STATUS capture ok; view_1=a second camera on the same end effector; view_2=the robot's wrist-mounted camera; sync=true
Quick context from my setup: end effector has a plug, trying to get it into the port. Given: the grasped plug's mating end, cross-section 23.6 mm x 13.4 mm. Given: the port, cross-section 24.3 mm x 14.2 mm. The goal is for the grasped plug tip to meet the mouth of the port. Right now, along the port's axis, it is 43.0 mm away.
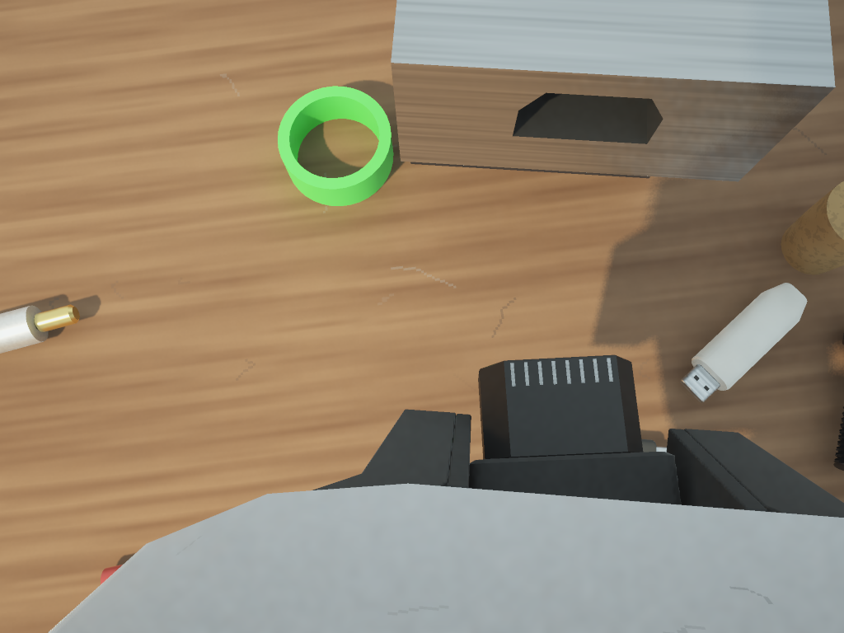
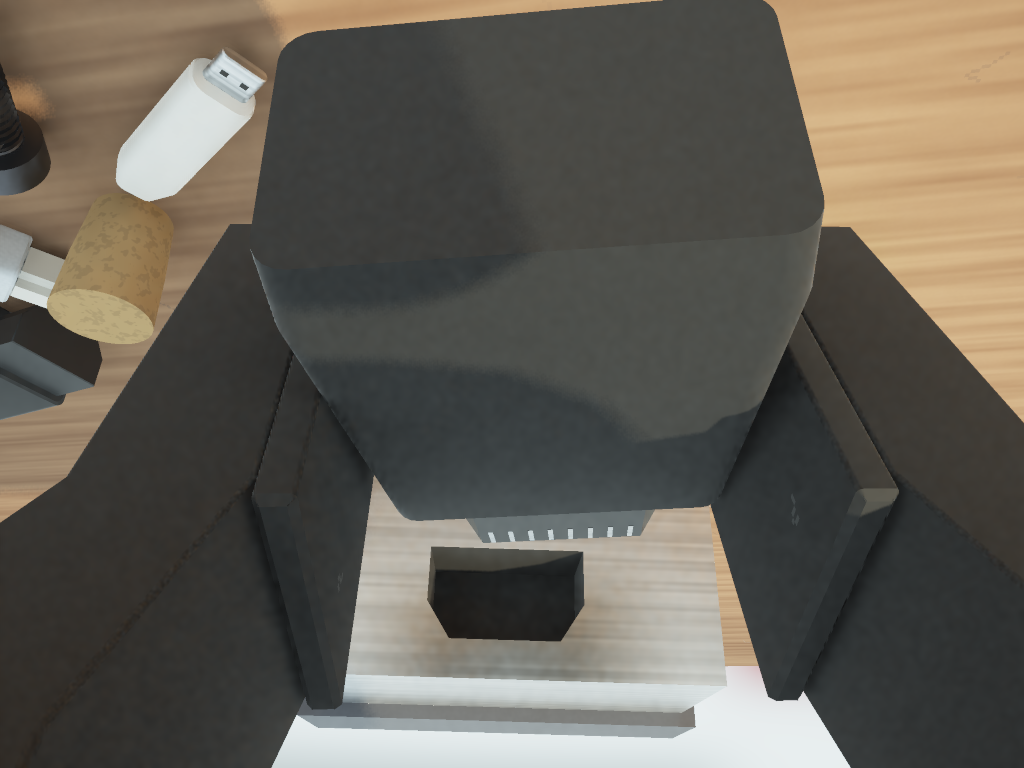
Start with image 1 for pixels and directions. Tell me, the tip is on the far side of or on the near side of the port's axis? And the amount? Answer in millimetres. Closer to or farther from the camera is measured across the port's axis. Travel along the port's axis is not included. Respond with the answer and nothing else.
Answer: 0 mm
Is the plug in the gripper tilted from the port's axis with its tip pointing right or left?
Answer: Left
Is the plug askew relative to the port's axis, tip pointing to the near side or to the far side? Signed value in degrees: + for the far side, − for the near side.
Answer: +1
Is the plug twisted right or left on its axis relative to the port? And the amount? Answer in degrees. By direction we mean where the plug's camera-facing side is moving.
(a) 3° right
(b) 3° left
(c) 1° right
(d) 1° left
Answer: b
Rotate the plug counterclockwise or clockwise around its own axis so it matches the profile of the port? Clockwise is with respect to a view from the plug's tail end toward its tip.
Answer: Clockwise
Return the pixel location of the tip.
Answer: x=553, y=366
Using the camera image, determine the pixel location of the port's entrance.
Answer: x=588, y=119
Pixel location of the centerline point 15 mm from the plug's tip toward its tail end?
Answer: x=563, y=463
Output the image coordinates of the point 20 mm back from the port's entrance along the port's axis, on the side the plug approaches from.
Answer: x=586, y=228
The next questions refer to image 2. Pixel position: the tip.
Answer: x=558, y=480
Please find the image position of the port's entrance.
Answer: x=506, y=593
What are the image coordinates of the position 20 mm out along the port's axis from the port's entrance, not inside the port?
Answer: x=509, y=554
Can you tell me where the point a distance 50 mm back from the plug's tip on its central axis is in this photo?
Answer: x=528, y=150
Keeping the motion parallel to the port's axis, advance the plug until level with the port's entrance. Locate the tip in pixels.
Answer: x=535, y=585
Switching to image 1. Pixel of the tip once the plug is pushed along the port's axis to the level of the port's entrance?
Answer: x=560, y=122
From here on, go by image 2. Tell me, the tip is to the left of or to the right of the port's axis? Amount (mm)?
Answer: Right, 5 mm
